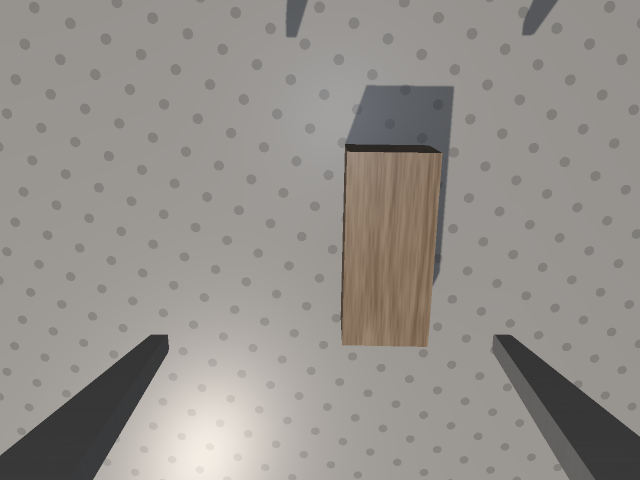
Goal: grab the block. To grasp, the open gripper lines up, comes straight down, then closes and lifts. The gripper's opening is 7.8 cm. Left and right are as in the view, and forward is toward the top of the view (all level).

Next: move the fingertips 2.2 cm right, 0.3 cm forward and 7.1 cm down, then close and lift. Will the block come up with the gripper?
Yes.

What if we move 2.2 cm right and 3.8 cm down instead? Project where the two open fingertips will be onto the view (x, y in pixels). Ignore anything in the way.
(274, 286) and (529, 286)

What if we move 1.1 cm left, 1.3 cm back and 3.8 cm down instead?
(170, 323) and (417, 323)

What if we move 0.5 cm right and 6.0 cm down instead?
(233, 263) and (457, 263)

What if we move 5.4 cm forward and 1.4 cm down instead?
(167, 107) and (496, 105)

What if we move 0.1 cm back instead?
(168, 344) and (492, 345)

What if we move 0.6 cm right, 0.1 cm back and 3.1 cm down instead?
(217, 296) and (480, 296)

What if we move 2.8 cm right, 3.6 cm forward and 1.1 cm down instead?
(286, 184) and (611, 183)
